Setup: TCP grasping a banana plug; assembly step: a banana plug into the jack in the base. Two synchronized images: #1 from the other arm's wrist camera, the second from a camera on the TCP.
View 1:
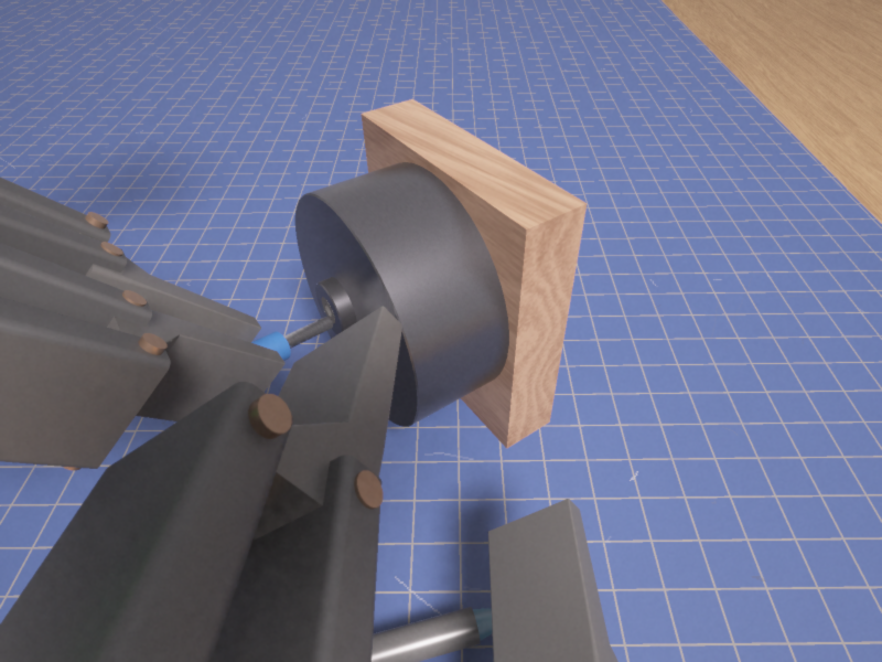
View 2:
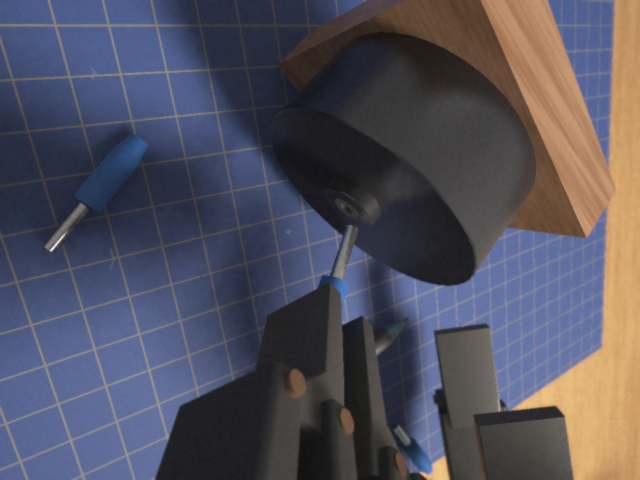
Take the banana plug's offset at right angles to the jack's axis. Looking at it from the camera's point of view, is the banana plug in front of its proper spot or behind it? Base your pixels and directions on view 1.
front
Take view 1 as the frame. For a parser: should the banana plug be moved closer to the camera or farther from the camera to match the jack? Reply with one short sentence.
It should be moved farther from the camera.
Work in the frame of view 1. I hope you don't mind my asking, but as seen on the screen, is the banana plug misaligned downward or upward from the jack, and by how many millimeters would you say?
Downward, 3.4 mm
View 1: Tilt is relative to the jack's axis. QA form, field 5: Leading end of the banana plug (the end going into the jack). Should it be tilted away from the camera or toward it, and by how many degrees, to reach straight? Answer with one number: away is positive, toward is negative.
-20°
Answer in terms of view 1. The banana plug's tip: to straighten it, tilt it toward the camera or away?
Toward, by 20°.
